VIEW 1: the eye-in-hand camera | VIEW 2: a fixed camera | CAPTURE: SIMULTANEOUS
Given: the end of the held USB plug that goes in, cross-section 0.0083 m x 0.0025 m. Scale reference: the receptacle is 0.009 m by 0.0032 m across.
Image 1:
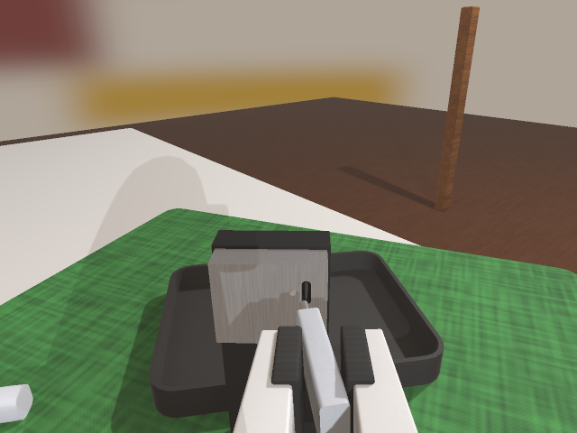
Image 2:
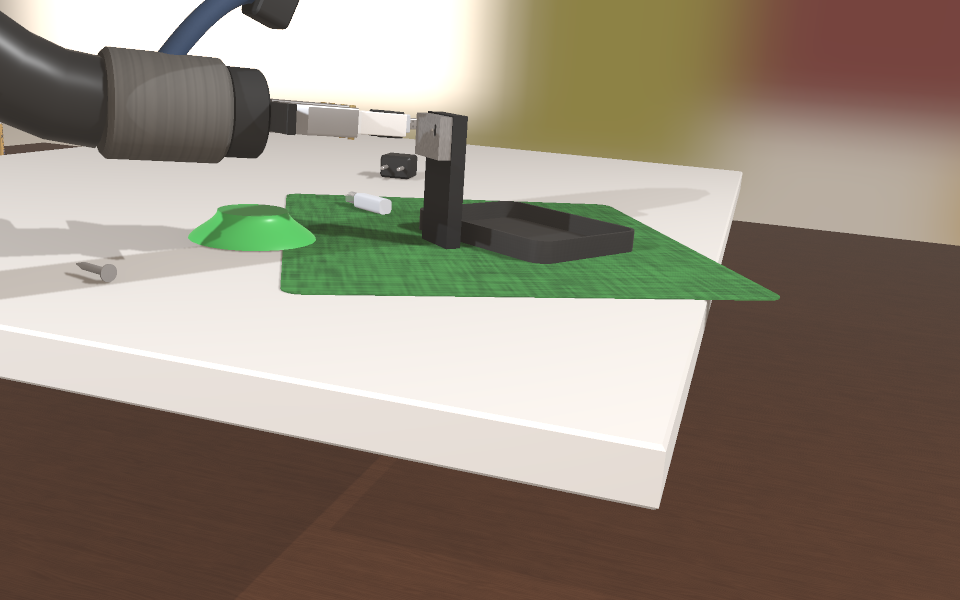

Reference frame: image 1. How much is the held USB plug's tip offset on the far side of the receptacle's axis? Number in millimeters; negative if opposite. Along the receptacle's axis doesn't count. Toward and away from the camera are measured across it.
-4.4
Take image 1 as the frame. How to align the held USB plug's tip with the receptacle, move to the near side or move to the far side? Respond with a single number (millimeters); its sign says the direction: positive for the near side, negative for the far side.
-4.4
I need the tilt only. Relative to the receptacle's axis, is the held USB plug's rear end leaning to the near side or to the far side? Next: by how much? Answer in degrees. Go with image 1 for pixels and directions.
Near side, 1 degree
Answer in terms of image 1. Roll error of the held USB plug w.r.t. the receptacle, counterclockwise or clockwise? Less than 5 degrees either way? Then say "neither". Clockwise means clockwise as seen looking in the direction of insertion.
neither
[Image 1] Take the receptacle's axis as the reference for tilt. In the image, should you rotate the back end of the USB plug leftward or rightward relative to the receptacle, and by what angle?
Leftward, 10°
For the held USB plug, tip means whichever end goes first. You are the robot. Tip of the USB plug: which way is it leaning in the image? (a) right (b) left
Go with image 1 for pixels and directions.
b
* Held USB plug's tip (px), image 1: [303, 312]
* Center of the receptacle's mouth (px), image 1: [306, 292]
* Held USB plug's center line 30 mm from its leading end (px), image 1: [326, 395]
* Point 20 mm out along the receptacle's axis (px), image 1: [305, 333]
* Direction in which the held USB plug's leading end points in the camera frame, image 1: [-0.13, -0.38, 0.92]
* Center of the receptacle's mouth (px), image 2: [435, 130]
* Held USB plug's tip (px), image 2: [415, 123]
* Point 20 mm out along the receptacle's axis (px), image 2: [410, 129]
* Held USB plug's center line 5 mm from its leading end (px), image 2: [410, 123]
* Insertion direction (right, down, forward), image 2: [0.86, -0.08, 0.51]
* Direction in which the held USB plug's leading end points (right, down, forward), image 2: [0.75, -0.11, 0.65]
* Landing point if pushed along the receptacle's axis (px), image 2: [435, 124]
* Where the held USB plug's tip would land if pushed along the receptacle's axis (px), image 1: [304, 281]
